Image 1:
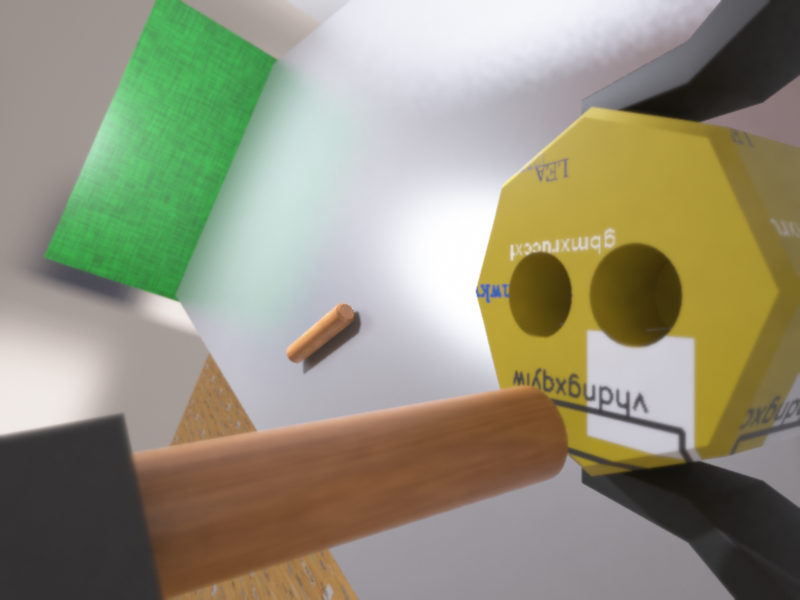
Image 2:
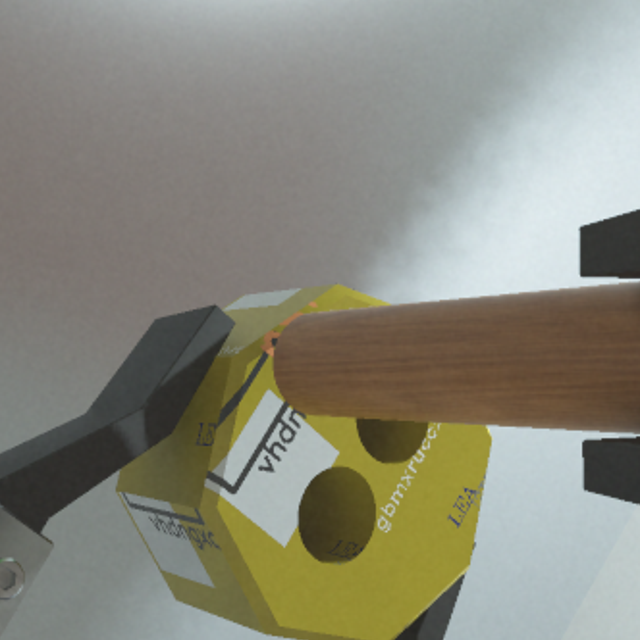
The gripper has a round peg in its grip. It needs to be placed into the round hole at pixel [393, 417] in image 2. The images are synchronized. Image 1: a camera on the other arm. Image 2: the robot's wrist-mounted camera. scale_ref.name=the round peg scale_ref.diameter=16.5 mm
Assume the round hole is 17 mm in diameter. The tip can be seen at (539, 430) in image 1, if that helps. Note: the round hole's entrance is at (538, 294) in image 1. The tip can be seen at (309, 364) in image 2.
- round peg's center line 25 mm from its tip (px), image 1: (423, 458)
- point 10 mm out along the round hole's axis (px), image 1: (498, 295)
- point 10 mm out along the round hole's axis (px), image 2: (433, 419)
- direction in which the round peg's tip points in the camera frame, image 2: [-0.46, 0.01, 0.89]
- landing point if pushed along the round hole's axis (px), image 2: (286, 364)
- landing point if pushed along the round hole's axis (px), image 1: (564, 425)
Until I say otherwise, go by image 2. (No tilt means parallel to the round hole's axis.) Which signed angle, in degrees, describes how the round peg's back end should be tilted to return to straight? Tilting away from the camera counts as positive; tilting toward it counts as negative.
+2°
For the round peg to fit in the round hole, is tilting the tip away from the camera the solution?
No
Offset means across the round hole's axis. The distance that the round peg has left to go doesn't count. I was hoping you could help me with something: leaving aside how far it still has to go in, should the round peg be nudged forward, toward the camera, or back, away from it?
back
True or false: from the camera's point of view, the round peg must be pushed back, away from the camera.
True
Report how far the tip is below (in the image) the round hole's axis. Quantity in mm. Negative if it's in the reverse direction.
-9
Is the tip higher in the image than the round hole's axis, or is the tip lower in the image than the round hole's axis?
higher
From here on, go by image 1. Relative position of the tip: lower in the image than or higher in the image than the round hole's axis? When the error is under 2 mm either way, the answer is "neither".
lower
